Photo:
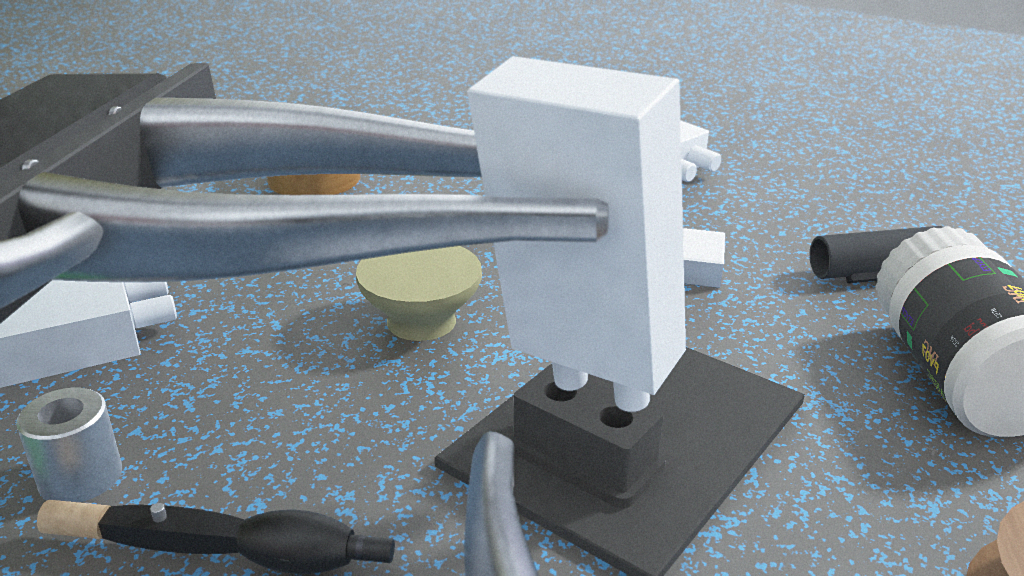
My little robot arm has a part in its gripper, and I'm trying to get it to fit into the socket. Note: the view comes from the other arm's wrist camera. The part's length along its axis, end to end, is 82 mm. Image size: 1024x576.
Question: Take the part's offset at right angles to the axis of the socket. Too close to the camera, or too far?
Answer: Too close.

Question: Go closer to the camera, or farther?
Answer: Farther.

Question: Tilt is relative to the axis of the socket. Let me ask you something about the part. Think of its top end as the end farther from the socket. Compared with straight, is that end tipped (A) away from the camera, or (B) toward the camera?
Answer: B

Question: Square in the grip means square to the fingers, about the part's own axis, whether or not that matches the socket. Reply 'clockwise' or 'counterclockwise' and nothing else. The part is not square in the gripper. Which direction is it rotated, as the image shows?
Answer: clockwise

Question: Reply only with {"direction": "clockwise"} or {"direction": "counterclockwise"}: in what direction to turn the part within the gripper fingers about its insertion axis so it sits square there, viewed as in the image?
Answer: {"direction": "counterclockwise"}

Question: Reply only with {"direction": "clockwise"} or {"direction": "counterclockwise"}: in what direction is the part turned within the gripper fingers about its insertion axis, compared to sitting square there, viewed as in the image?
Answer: {"direction": "clockwise"}

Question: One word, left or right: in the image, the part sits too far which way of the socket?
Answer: right

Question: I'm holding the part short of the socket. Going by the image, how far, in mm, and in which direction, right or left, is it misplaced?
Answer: 3 mm, right

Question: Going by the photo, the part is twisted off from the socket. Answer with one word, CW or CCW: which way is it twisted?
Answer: CCW

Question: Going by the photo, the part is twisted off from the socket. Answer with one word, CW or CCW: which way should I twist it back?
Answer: CW

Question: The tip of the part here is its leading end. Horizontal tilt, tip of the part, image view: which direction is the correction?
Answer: Left

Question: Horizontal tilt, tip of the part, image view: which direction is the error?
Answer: Right
